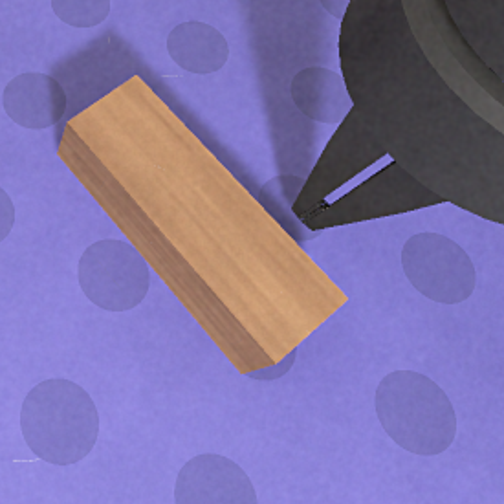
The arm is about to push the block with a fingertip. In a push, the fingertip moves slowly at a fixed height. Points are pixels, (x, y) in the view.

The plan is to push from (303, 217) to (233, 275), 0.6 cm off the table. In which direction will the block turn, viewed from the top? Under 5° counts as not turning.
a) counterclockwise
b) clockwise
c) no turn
b
